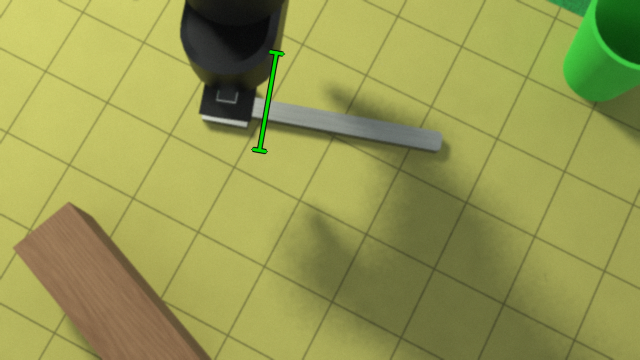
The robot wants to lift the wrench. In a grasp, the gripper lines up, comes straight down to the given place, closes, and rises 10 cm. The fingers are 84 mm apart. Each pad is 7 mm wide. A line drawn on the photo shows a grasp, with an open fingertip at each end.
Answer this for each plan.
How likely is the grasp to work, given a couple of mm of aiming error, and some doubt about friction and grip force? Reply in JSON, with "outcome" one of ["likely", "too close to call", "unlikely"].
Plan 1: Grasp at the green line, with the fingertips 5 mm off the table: {"outcome": "likely"}
